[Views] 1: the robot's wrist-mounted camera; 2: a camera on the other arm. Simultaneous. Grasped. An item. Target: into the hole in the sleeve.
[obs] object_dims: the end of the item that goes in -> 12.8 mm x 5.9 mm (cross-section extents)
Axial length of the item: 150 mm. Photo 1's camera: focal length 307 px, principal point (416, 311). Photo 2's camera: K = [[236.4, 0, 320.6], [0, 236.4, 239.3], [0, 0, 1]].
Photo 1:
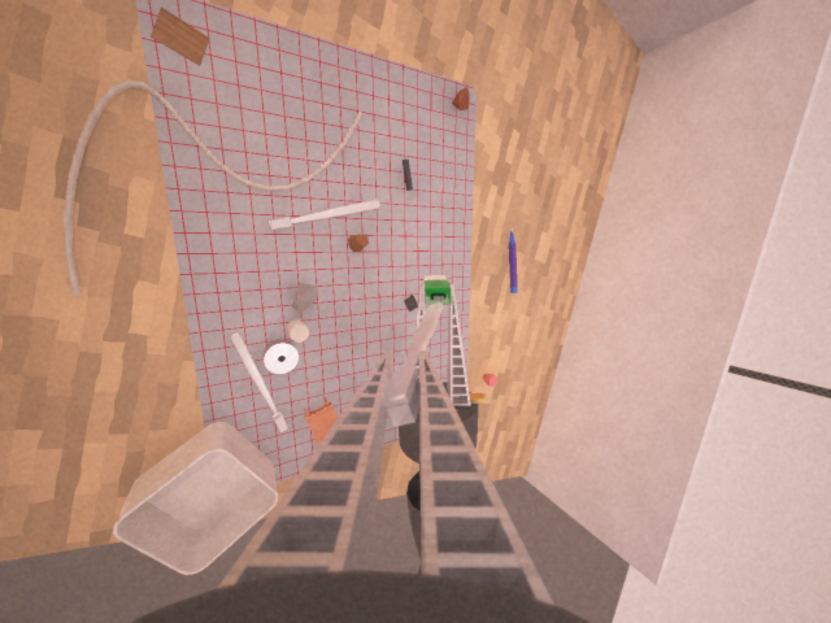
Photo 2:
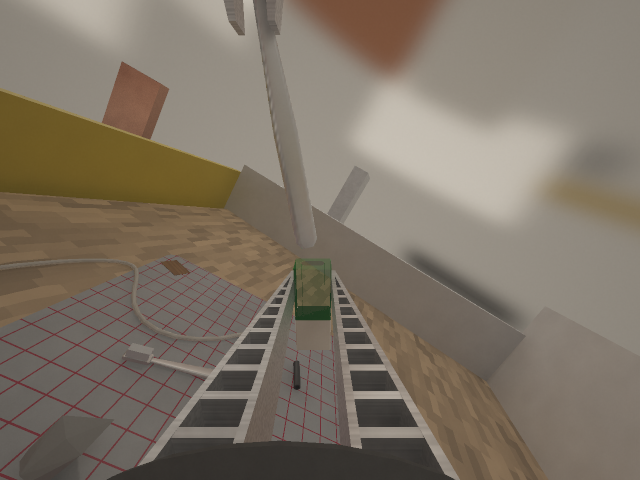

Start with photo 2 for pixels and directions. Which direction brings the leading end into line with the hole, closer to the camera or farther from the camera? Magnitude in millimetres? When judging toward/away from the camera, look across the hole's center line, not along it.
Farther, 4.6 mm
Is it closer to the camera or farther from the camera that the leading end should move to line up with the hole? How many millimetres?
Farther, 4.6 mm
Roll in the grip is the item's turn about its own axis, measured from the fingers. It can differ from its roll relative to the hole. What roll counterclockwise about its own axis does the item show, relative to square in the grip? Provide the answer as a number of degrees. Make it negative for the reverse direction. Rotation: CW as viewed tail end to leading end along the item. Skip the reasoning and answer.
21
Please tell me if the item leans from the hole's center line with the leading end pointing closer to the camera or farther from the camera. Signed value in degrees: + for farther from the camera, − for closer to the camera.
-2
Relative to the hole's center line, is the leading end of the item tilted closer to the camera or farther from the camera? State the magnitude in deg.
Closer, 2°
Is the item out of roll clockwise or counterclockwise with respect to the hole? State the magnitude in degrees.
Counterclockwise, 19°
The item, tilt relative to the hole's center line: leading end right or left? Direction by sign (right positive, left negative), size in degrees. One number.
9
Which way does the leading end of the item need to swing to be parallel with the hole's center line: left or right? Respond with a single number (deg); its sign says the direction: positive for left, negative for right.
9
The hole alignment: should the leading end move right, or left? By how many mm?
Right, 2.9 mm
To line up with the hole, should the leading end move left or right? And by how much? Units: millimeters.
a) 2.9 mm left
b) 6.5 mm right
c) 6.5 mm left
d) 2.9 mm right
d
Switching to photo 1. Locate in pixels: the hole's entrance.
(438, 296)
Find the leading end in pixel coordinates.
(436, 305)
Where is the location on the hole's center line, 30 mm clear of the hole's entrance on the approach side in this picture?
(440, 306)
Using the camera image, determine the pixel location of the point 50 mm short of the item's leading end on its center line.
(428, 323)
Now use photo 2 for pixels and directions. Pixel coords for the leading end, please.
(307, 247)
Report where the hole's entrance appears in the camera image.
(312, 263)
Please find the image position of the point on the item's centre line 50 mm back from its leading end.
(290, 158)
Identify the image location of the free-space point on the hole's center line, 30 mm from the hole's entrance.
(312, 215)
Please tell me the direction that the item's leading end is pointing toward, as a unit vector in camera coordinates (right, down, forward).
[0.17, 0.95, 0.27]
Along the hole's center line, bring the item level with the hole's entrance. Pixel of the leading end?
(308, 266)
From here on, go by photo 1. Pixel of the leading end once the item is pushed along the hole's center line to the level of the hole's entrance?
(435, 302)
